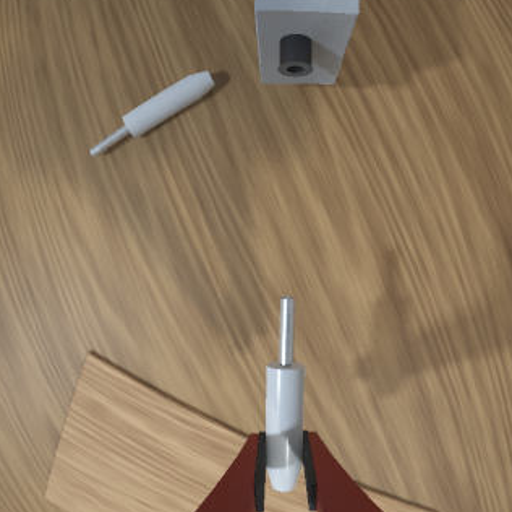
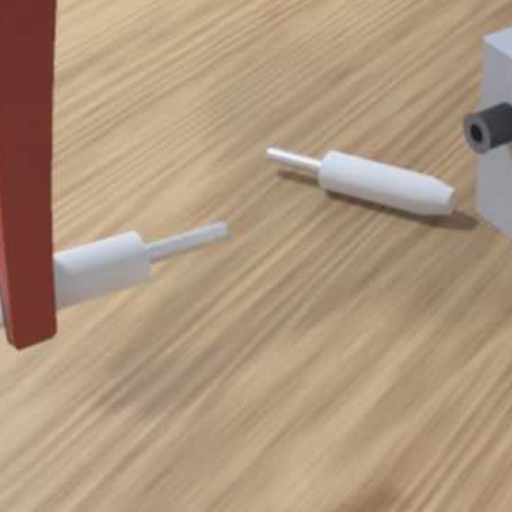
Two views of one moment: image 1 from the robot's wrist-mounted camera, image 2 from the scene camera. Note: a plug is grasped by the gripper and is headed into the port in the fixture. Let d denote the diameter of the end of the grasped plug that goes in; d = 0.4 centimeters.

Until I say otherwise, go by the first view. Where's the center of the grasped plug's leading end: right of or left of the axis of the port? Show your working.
Leading end at (288, 296), port at (295, 69)
Gap along the axis ≈ 60.5 mm
Pushed straight in, it lands at (289, 72)
Its miss has a component of 6.2 px left
Scale that way ≈ 3.76 px/mm
Offset = 6.2 / 3.76 = 1.6 mm
=> Left
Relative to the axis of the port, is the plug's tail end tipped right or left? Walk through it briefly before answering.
Leading end at (288, 296)
50 mm back along its center line: (283, 474)
If it were straight, that would be at (291, 470)
The difference has a component of 8.1 px left
At about 3.51 px/mm, that's 8.1 / 3.51 = 2.3 mm
Its tail end leans asin(2.3 / 50) = 3° that way, so its leading end points right
=> Left
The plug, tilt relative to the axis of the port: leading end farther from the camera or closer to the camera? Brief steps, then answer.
If it were straight, the plug would be seen about 96° from end-on
It's seen about 93° from end-on
Its tail end leans 96 - 93 = 3° closer to the camera, so its leading end points farther from the camera
=> Farther
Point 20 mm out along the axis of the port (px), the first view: (294, 138)
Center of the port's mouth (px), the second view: (476, 133)
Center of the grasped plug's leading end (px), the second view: (226, 231)
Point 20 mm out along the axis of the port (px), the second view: (400, 162)
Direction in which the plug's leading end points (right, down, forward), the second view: [0.85, -0.25, 0.47]
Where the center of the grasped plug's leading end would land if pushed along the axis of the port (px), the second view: (471, 137)
